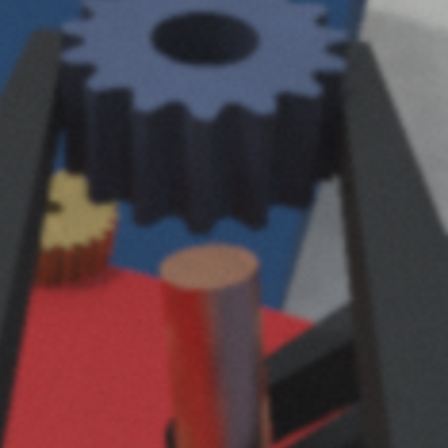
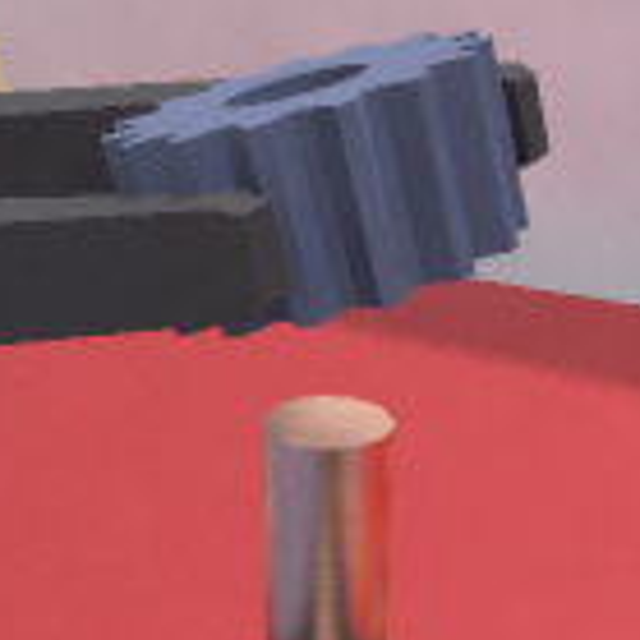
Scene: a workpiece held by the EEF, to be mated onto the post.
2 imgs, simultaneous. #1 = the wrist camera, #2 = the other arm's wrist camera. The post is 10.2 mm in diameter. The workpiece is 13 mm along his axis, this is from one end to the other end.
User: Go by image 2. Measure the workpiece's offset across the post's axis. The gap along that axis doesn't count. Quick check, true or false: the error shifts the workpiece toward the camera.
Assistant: True

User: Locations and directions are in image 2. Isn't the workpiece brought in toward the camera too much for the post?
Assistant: Yes

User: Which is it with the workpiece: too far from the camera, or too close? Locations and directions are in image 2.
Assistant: Too close to the camera, 0.9 mm.

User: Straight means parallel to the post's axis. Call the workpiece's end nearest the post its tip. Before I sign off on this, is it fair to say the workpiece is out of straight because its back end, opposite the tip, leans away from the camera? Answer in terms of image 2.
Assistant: Yes

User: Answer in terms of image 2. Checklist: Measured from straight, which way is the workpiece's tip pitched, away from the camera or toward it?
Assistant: The tip is pitched 4° toward the camera.

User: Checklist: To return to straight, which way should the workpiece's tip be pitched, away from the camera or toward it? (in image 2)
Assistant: The tip should be pitched 4° away from the camera.

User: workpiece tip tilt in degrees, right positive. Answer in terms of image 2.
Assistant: 15

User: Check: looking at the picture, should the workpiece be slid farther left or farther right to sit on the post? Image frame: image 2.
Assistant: Farther left

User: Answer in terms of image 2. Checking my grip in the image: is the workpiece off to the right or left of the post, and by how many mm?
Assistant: Right, 1.0 mm

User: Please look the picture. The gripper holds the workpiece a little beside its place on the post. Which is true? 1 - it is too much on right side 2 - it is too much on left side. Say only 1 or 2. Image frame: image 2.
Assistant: 1
